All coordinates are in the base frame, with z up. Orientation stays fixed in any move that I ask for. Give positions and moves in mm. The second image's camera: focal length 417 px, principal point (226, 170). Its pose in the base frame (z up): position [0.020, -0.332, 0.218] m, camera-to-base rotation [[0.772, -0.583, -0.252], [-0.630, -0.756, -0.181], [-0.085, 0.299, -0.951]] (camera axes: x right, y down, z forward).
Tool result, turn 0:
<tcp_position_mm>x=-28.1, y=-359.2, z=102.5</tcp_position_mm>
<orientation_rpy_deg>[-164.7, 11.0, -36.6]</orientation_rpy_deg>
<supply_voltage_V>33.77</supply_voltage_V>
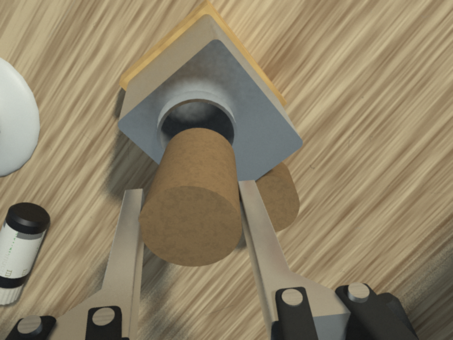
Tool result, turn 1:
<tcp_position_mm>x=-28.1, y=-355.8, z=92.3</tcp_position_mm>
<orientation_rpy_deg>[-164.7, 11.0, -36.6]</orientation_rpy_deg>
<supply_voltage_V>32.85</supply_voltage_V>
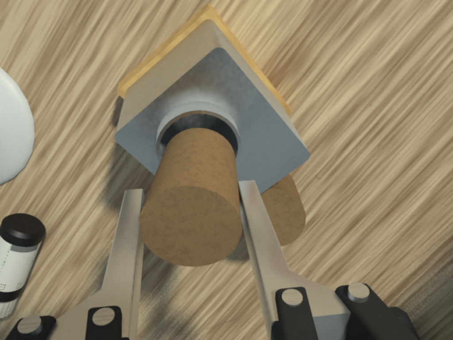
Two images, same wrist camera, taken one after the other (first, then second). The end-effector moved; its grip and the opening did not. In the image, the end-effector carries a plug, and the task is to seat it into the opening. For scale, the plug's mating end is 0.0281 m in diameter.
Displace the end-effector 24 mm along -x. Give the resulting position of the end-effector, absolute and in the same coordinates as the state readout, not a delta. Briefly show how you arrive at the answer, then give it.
Now at x=-28.1, y=-355.8, z=92.3
Move by x=-24.0, y=0.0, z=0.0
x: -28.1 - 24.0 = -52.1
y: -355.8 + 0.0 = -355.8
z: 92.3 + 0.0 = 92.3
=> x=-52.1, y=-355.8, z=92.3
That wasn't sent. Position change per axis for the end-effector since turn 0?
x=0.0, y=3.4, z=-10.2
